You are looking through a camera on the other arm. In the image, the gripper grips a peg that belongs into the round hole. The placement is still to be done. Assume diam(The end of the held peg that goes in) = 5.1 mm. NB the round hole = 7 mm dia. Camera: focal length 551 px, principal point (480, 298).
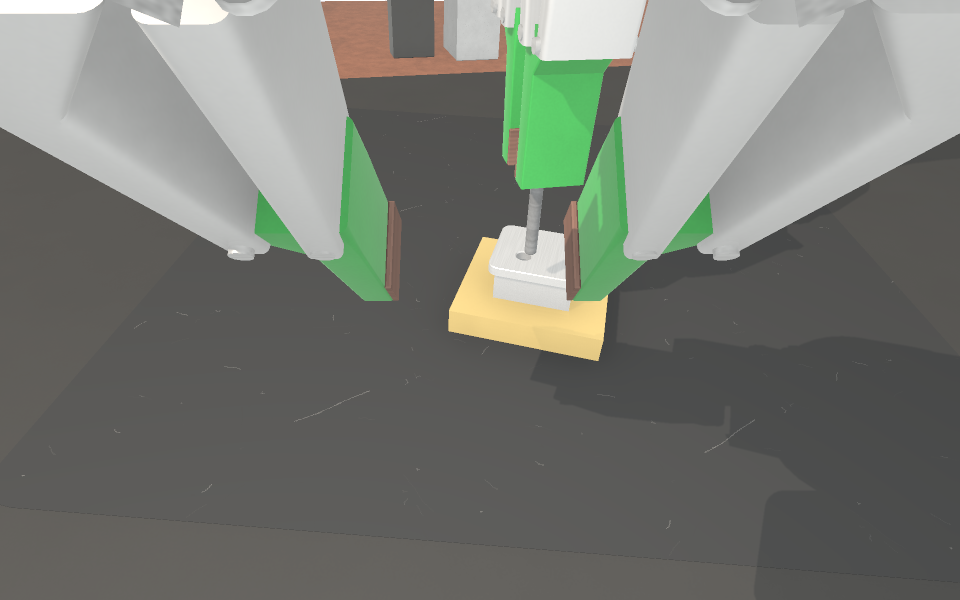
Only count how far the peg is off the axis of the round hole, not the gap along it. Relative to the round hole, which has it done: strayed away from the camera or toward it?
toward
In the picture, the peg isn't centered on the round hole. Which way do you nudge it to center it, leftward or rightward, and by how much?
Leftward, 3 mm
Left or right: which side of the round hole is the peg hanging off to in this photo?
right
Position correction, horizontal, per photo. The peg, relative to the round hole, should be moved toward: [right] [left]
Left
